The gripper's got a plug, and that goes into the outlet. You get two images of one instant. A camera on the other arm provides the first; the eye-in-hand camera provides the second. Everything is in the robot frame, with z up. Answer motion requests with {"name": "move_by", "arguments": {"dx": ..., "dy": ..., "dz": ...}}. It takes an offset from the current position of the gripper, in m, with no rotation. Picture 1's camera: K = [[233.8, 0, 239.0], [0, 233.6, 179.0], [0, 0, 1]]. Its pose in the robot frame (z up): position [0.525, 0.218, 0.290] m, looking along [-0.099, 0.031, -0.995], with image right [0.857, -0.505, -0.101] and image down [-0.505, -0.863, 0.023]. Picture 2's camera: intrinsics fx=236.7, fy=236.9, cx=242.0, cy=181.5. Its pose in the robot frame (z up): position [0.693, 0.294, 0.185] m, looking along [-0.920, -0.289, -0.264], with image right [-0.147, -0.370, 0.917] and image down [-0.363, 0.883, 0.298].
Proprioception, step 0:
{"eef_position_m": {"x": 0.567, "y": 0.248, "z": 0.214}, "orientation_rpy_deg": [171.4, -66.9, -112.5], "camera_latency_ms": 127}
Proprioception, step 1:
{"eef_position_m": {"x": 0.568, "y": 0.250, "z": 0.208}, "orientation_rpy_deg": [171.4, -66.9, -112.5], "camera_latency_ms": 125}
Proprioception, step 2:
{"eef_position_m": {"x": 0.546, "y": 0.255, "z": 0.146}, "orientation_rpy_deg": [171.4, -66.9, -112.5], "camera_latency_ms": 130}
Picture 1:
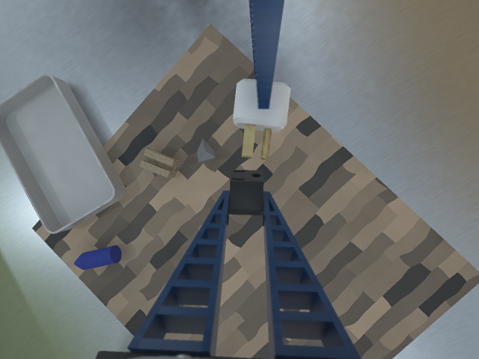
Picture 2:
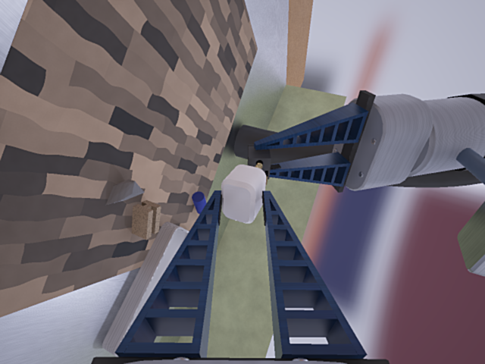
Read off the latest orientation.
[171.4, -66.9, -112.5]
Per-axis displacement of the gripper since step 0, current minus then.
{"x": -0.021, "y": 0.007, "z": -0.068}
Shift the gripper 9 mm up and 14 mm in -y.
{"name": "move_by", "arguments": {"dx": 0.000, "dy": -0.014, "dz": 0.009}}
